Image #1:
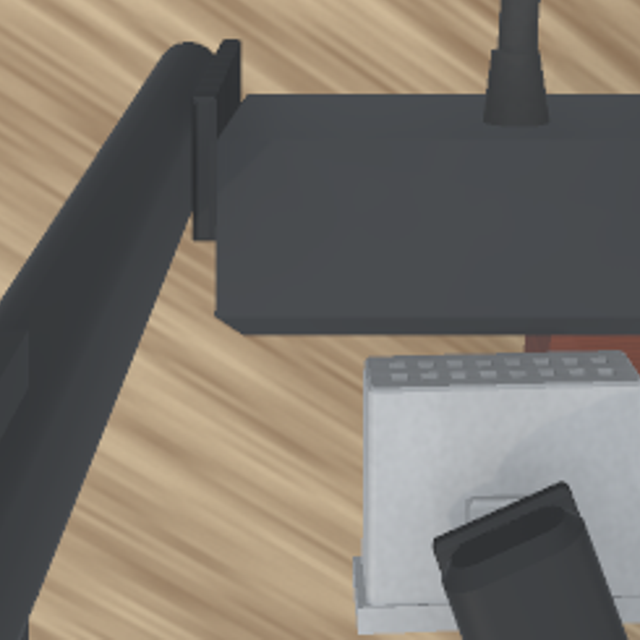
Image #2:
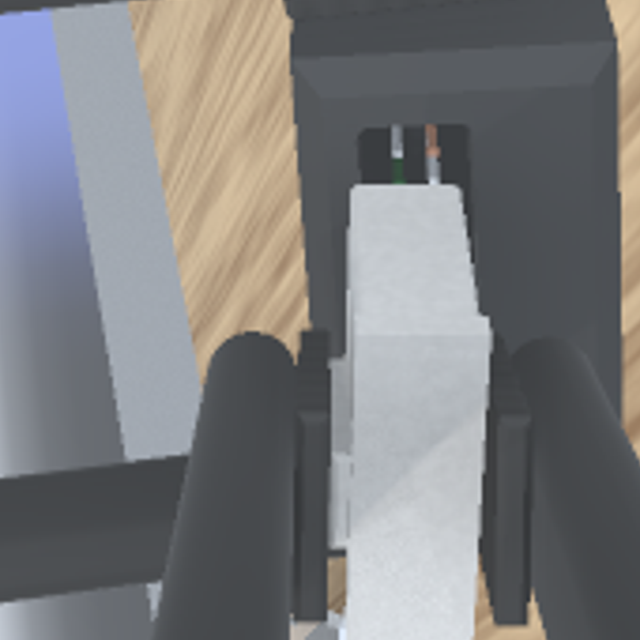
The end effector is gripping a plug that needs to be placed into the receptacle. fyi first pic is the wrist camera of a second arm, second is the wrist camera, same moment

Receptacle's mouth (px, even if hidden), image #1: (518, 311)
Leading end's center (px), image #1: (501, 368)
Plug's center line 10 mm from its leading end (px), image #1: (501, 492)
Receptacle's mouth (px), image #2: (421, 271)
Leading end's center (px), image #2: (399, 325)
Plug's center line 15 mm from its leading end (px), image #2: (412, 466)
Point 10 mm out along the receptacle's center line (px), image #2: (427, 355)
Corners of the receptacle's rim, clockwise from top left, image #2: (355, 128), (472, 122), (484, 407), (373, 413)
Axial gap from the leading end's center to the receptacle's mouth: 4.1 mm
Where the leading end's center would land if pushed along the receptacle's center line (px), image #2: (398, 292)
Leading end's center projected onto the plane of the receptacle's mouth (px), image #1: (501, 318)

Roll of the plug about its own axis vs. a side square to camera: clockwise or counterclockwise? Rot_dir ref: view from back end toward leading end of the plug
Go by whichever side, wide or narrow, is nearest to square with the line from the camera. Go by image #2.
Clockwise

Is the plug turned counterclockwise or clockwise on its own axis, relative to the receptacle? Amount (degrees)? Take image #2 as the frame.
Clockwise, 5°

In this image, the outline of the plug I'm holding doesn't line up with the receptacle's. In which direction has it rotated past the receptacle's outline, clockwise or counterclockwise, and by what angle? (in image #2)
Clockwise, 5°.

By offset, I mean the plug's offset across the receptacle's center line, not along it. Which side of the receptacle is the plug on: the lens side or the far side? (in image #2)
the far side
